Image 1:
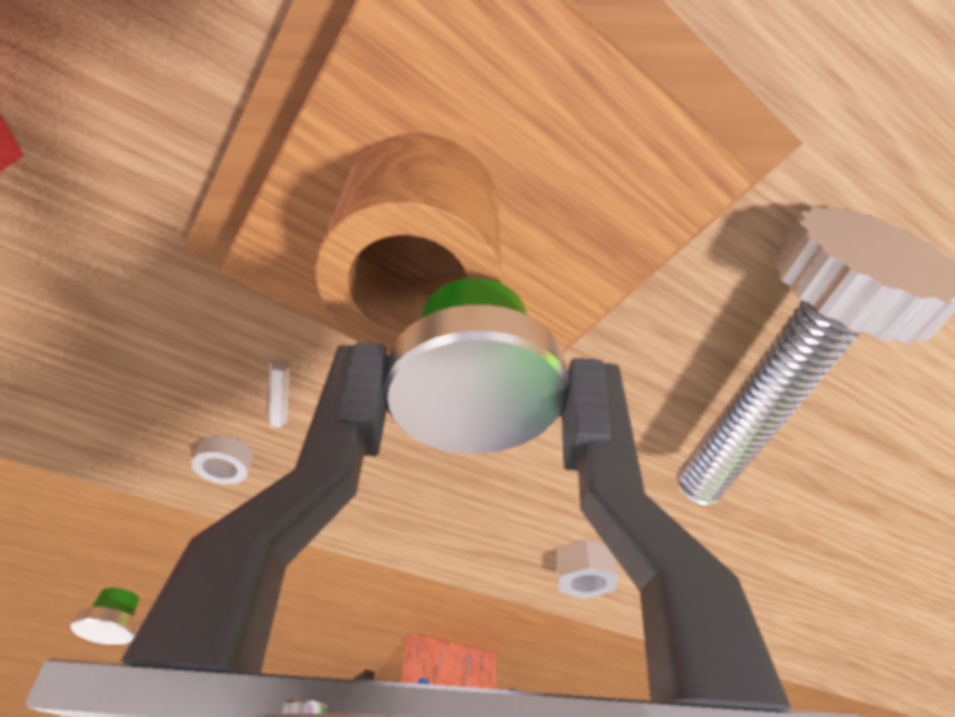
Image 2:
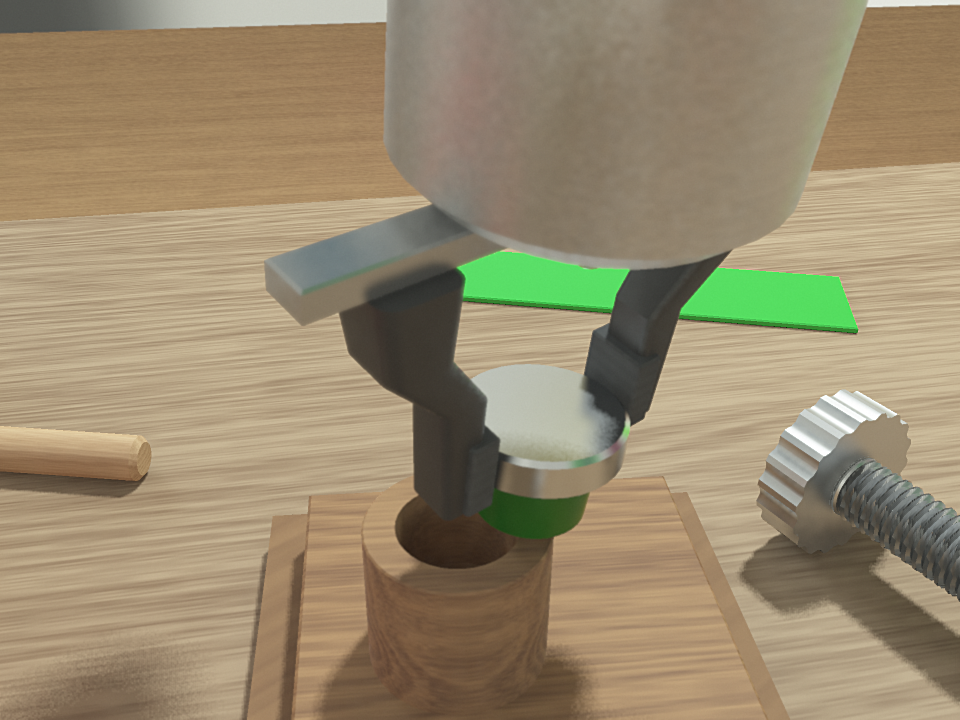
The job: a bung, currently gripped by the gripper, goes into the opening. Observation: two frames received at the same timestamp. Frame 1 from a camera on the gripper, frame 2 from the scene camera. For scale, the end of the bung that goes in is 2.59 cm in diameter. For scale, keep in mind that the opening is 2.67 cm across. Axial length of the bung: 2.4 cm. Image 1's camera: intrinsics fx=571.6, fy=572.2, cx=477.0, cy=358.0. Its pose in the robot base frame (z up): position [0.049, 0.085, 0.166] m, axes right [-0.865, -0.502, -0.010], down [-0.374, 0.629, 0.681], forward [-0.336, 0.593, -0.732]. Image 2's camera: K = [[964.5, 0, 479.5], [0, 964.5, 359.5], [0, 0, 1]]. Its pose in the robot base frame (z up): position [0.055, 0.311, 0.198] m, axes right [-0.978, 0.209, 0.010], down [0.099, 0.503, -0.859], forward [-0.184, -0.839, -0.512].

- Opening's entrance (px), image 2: [457, 525]
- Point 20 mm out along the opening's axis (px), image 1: [399, 348]
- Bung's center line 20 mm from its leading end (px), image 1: [476, 388]
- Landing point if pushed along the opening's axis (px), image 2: [528, 511]
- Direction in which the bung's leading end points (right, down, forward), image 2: [-0.07, 0.85, 0.52]
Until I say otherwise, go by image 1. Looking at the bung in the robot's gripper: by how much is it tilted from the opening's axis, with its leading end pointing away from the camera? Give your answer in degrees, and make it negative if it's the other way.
-3
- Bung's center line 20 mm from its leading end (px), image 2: [538, 424]
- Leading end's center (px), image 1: [474, 320]
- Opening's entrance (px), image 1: [409, 287]
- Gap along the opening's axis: 3 mm
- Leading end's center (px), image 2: [529, 500]
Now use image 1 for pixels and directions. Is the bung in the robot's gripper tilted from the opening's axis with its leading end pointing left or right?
Left
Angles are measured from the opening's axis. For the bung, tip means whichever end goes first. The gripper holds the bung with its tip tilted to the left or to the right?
The tip is tilted to the left.
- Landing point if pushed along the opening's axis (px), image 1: [474, 312]
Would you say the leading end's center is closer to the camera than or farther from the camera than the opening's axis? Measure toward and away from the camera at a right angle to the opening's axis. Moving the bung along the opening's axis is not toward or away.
Farther
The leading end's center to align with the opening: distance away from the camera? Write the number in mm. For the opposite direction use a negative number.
-5
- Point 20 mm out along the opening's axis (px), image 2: [457, 448]
